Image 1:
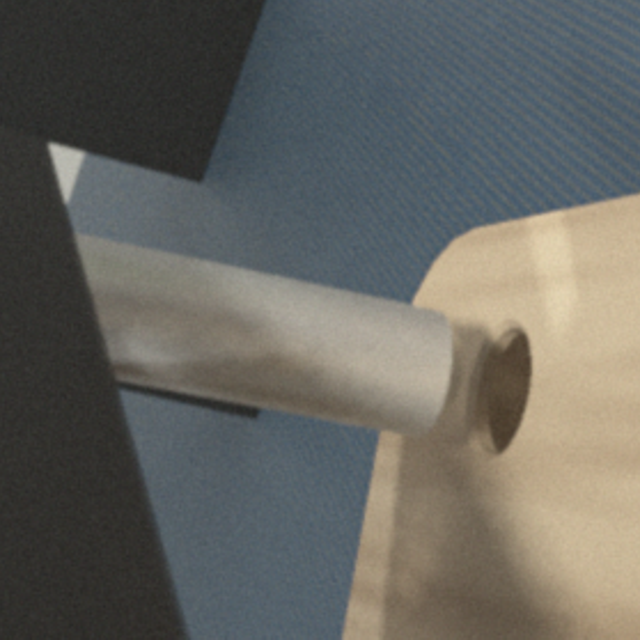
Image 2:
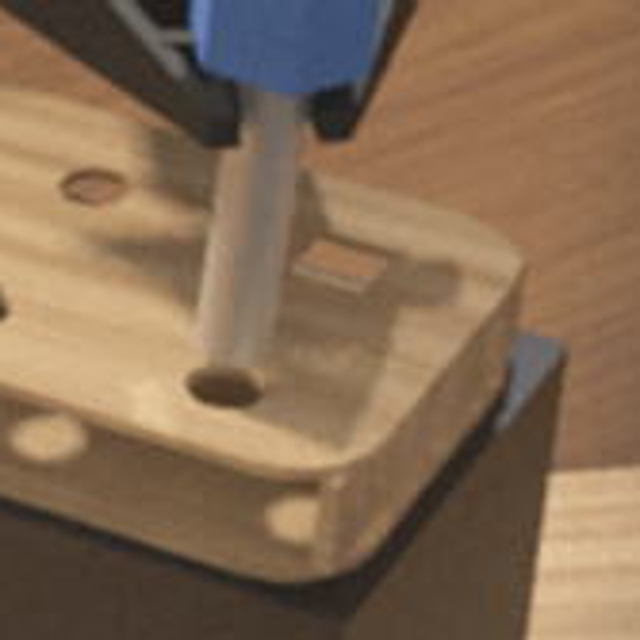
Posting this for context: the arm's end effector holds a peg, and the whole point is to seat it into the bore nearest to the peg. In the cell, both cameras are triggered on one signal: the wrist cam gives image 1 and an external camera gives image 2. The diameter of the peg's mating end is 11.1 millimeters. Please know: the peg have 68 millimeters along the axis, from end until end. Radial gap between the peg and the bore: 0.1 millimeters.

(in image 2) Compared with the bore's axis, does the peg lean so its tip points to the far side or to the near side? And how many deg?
0°
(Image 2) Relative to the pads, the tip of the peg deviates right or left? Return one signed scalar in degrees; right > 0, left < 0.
-4
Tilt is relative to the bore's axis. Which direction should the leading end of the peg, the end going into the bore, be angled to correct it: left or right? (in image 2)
right
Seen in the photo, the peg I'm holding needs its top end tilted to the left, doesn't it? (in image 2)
Yes
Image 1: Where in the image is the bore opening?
(497, 388)
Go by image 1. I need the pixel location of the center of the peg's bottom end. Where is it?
(446, 377)
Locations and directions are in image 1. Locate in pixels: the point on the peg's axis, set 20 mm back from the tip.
(233, 333)
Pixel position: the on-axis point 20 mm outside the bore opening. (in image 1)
(295, 340)
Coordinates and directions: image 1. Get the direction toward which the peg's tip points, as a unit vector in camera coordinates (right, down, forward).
[0.94, 0.26, 0.24]
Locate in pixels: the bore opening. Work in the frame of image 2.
(227, 385)
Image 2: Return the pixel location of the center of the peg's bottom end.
(229, 355)
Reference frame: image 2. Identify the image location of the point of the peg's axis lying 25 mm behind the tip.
(253, 210)
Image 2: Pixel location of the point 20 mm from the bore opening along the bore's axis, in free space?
(235, 270)
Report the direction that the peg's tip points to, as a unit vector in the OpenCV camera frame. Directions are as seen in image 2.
[-0.08, 0.74, 0.66]
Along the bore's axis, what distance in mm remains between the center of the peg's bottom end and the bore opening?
5.3 mm
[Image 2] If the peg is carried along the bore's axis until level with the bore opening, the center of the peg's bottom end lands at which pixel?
(227, 385)
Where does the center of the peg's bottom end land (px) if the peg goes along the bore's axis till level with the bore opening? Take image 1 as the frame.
(497, 389)
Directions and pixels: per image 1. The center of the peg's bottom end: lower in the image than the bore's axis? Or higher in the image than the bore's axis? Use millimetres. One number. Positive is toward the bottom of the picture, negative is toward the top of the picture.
+0.1
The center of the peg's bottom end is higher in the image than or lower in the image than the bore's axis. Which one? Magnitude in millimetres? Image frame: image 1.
lower, 0.1 mm
